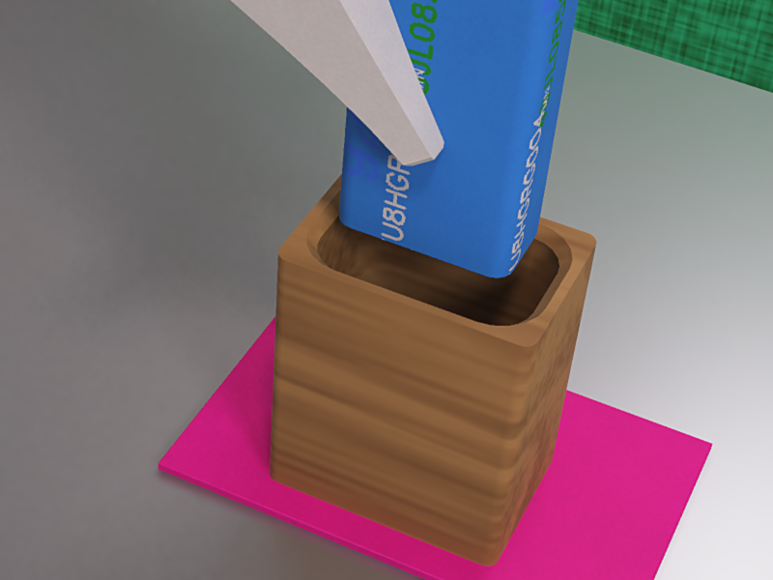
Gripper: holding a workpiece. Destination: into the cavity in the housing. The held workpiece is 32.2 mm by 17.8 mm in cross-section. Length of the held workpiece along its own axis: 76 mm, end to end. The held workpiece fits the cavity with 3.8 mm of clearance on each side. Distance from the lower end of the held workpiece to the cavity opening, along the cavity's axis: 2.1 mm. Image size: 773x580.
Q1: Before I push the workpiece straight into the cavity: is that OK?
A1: No. Move the workpiece 3.1 mm closer to the camera. Then slide it straight in.
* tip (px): (437, 225)
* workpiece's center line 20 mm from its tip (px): (449, 130)
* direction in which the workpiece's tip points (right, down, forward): [-0.07, 0.75, 0.66]
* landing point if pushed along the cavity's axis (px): (436, 234)
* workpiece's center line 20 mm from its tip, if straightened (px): (449, 130)
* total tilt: 0°
